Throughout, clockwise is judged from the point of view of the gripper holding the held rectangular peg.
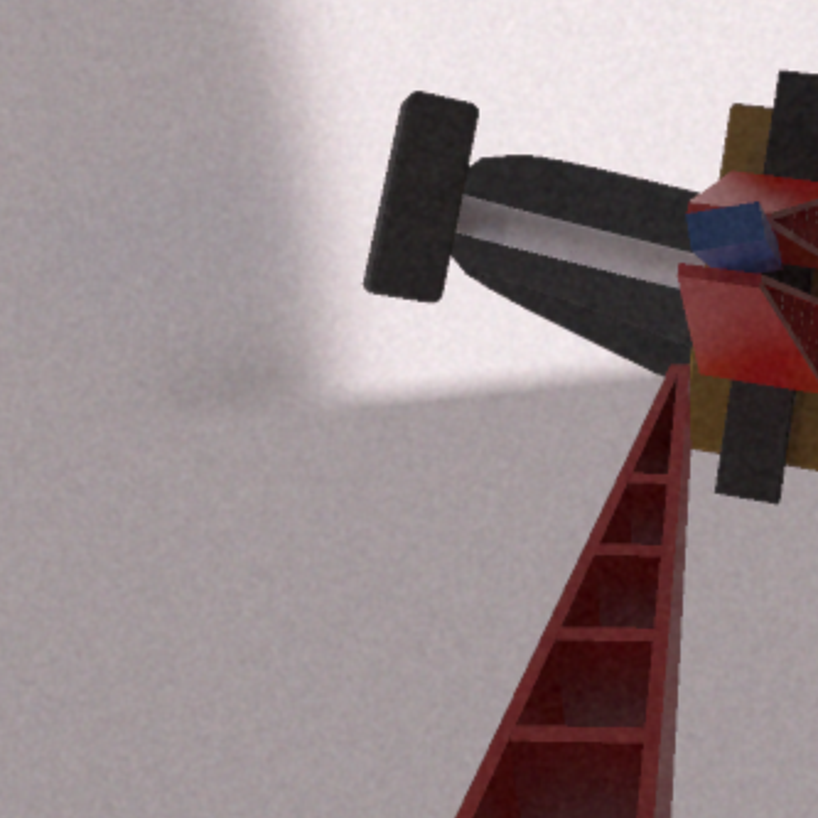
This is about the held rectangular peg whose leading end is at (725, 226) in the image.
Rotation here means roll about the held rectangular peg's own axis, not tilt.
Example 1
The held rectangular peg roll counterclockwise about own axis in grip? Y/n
No

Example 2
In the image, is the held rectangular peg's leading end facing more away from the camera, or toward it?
Toward
